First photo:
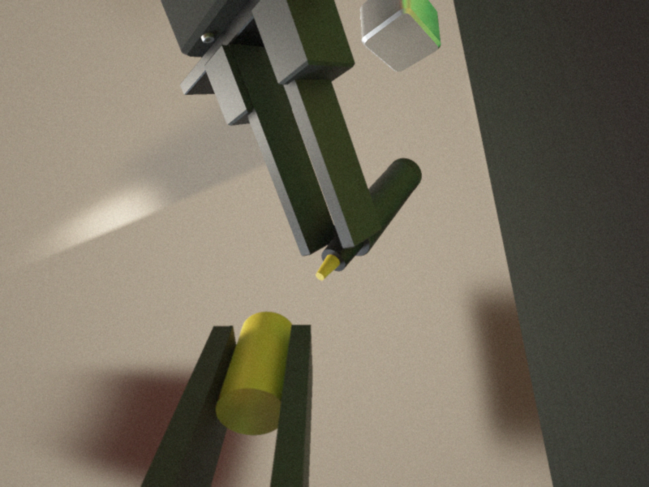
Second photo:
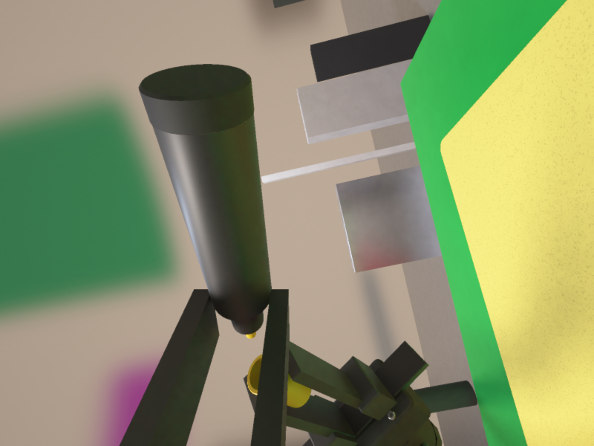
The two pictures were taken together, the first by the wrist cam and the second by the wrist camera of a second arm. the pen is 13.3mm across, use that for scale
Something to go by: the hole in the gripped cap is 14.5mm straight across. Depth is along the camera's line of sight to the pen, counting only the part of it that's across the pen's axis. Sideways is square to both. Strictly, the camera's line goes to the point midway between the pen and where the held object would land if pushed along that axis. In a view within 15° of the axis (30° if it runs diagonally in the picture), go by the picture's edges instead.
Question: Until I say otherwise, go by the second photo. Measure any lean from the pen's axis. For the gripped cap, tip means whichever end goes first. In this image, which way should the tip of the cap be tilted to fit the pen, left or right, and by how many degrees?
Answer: Right, 34 degrees
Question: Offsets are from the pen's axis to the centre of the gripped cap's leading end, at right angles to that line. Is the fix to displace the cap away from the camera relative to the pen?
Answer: Yes
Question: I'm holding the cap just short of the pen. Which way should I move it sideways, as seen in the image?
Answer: Left.
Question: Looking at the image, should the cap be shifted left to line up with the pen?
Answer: Yes
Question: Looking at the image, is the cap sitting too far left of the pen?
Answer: No
